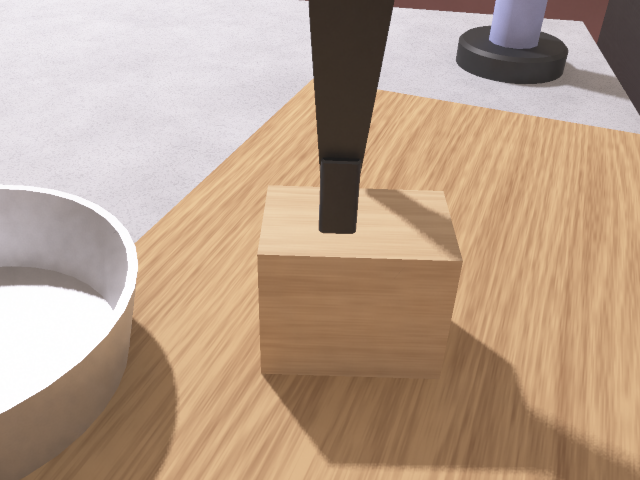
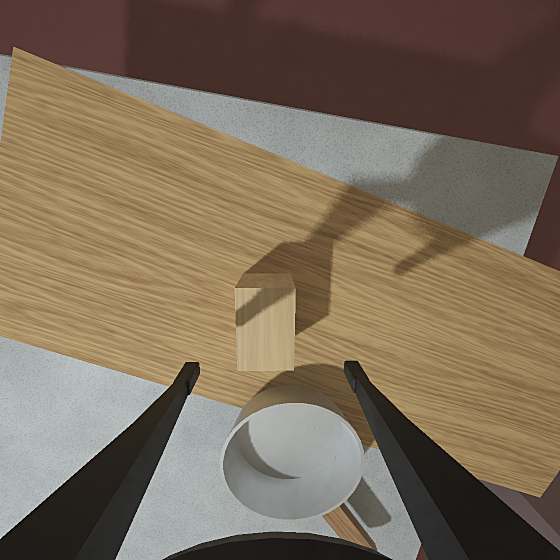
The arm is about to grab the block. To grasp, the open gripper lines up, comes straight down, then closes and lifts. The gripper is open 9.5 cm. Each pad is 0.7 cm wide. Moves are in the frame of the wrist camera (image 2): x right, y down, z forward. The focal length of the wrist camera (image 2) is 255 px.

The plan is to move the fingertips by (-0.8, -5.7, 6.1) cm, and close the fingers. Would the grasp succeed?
Yes.
